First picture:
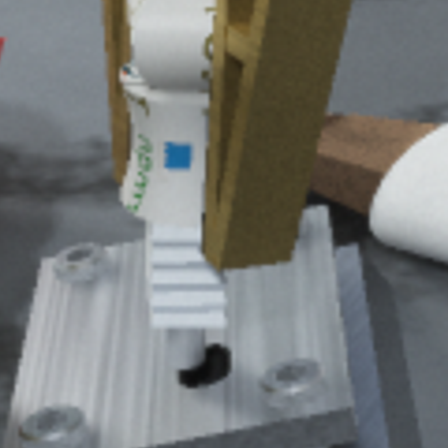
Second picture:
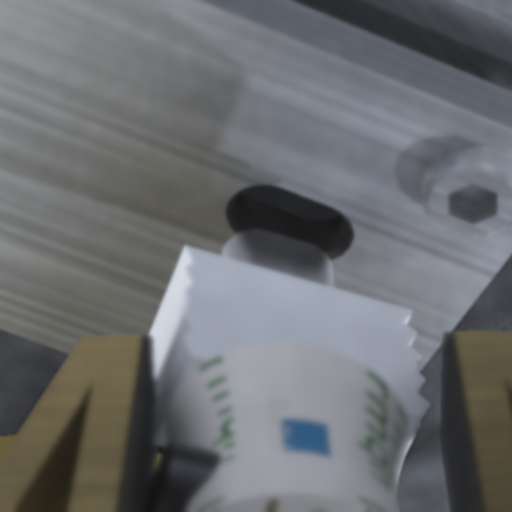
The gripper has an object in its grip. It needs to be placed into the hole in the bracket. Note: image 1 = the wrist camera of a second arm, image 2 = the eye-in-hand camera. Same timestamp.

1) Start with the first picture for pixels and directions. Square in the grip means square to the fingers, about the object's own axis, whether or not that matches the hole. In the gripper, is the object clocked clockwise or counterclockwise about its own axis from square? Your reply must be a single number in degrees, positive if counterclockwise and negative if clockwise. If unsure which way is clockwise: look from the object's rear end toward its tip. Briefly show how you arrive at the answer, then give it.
Across its tip, its midline runs from (162, 351) to (204, 350)
Square in the fingers, that would run from (163, 355) to (202, 347)
So it's rolled about 21° clockwise
Answer: -21
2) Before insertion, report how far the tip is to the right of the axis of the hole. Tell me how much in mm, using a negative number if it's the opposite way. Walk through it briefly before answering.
Tip at (183, 351), hole at (204, 365)
Gap along the axis ≈ 2.1 mm
Pushed straight in, it lands at (187, 368)
Its miss has a component of 16.5 px left
Scale that way ≈ 9.55 px/mm
Offset = 16.5 / 9.55 = 1.7 mm
Answer: -1.7
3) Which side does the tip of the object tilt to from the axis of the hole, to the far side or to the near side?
Far side
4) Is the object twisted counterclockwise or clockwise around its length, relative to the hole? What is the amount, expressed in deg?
Counterclockwise, 4°
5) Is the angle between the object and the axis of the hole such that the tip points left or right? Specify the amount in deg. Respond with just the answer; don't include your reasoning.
Left, 13°
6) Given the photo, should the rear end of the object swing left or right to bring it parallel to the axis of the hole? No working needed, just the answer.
Left
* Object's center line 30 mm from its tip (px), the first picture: (186, 84)
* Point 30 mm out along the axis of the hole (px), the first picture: (137, 102)
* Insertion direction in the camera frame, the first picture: [0.16, 0.88, 0.45]
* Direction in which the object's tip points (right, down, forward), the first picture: [-0.07, 0.88, 0.46]
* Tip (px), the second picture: (276, 261)
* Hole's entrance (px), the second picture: (289, 224)
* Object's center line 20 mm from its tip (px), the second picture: (289, 452)
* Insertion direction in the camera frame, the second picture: [0.09, -0.61, 0.79]
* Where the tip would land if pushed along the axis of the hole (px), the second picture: (279, 240)
